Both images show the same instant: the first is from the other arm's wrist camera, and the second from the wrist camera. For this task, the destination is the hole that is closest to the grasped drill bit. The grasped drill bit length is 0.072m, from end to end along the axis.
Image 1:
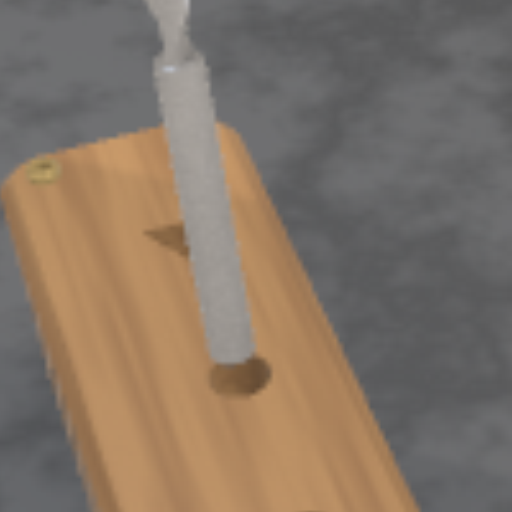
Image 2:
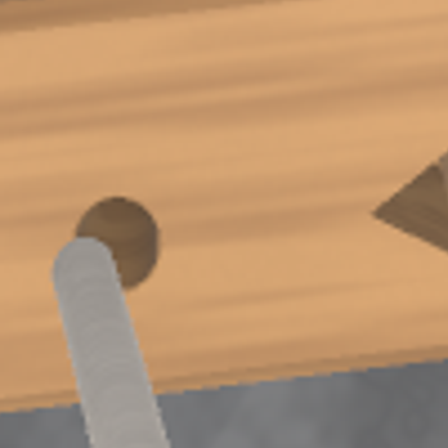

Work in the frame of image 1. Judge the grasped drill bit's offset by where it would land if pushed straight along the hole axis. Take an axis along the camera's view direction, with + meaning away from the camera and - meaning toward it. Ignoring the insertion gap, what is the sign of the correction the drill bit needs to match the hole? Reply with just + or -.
+

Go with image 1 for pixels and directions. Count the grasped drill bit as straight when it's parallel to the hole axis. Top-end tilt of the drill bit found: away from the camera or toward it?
The top end is tilted 9° away from the camera.

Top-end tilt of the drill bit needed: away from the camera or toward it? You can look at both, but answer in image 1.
The top end needs tilting 9° toward the camera.
